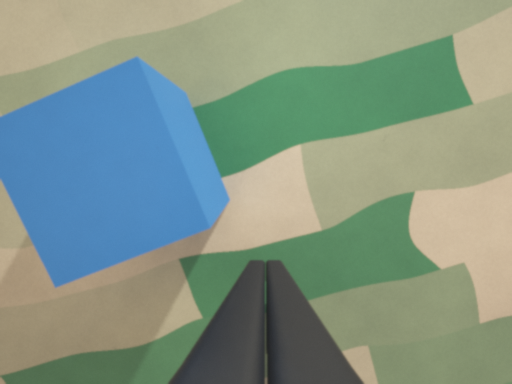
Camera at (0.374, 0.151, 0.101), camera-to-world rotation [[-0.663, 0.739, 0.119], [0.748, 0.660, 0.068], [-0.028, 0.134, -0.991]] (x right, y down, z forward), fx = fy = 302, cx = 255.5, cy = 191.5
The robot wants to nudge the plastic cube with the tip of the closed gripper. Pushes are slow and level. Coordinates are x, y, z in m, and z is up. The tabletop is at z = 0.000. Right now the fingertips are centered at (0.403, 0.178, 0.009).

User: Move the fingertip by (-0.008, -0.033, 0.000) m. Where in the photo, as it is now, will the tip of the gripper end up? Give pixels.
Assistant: (203, 188)

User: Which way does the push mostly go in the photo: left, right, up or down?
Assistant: up

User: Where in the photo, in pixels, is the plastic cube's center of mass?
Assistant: (132, 172)

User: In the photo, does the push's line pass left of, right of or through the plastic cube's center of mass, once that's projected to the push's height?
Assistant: Right of it

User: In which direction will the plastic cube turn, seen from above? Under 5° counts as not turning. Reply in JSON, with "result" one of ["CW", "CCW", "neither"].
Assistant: {"result": "CCW"}

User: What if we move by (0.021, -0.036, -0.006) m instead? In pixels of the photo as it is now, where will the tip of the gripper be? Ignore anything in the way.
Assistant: (145, 244)
